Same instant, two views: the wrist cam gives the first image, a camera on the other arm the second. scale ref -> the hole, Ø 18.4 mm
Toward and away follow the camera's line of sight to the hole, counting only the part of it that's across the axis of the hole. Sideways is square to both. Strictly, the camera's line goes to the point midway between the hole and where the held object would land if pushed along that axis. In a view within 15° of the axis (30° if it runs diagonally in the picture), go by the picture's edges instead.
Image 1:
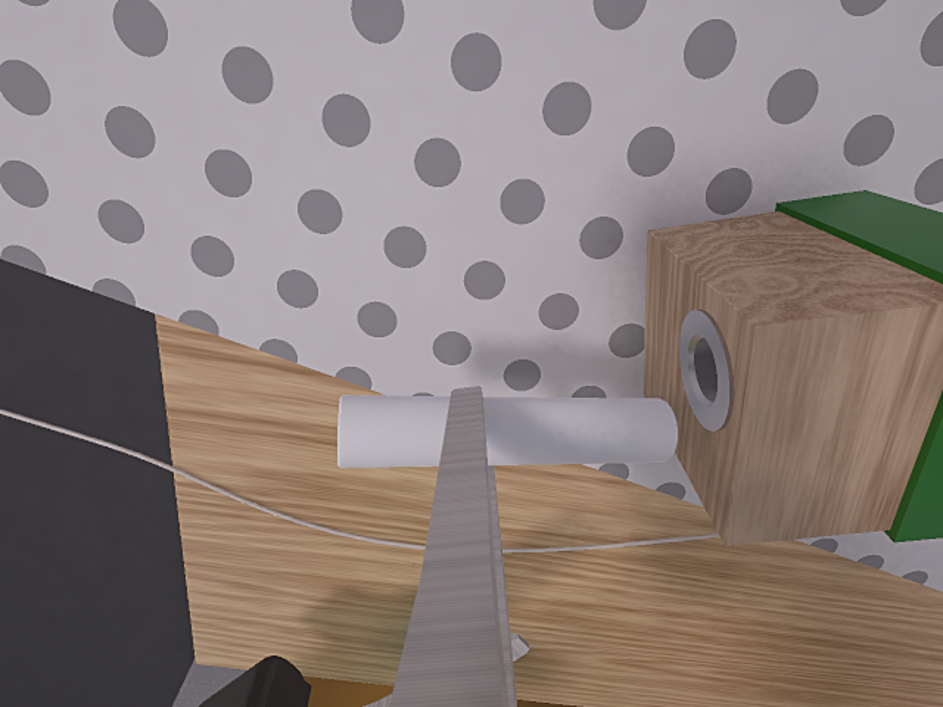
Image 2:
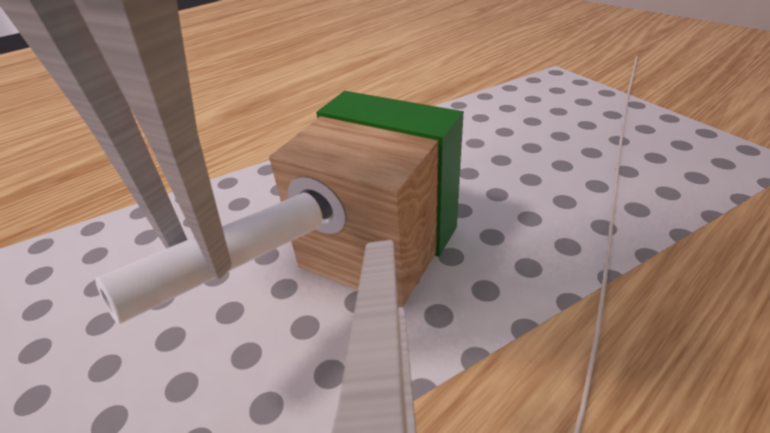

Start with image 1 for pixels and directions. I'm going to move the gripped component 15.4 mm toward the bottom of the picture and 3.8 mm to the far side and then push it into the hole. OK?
Not yet. That move goes the wrong way. Tilt the gripped component's tail end 7° toward the bottom of the picture and 17° to the far side, pivoting on its tip. Move the gripped component 15.4 mm toward the top of the picture and 3.8 mm to the far side. Then push it straight in.
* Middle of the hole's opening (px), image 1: (701, 370)
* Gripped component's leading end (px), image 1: (658, 430)
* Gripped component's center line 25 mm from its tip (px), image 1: (575, 430)
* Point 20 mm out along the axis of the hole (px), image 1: (631, 378)
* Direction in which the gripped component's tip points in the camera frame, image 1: [0.98, 0.03, 0.20]
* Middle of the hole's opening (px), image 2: (315, 206)
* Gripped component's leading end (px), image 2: (309, 210)
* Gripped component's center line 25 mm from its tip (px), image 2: (263, 231)
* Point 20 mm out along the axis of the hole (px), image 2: (292, 230)
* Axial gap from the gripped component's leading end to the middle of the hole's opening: 15.8 mm
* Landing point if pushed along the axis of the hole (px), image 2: (328, 192)
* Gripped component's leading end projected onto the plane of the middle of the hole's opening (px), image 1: (716, 423)
